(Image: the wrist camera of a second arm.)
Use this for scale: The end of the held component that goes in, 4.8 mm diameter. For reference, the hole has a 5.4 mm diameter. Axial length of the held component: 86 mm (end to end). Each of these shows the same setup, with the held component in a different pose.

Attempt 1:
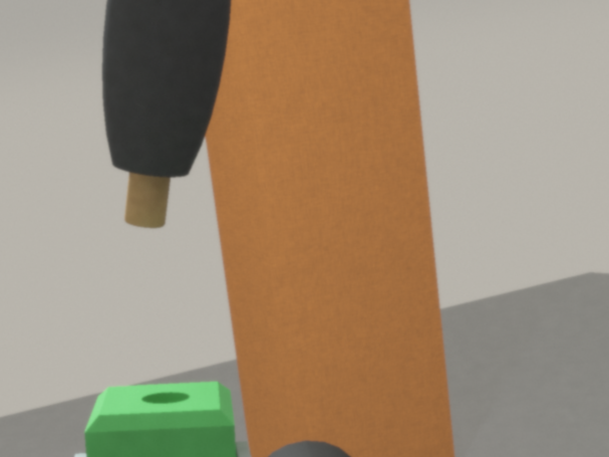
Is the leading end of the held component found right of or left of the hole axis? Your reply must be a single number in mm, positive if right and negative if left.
-1
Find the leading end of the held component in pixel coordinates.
(144, 223)
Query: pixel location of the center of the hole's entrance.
(165, 397)
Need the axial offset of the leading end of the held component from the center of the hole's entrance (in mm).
19

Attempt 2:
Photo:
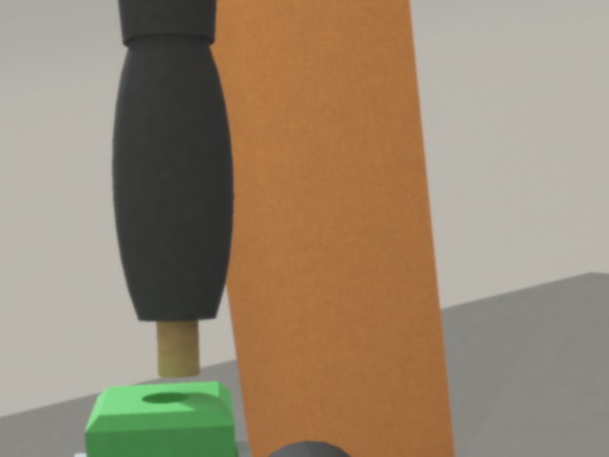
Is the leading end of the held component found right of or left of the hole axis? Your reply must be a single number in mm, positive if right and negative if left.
2
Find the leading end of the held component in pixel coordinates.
(179, 375)
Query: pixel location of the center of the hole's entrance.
(165, 397)
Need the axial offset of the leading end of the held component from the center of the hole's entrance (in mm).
2
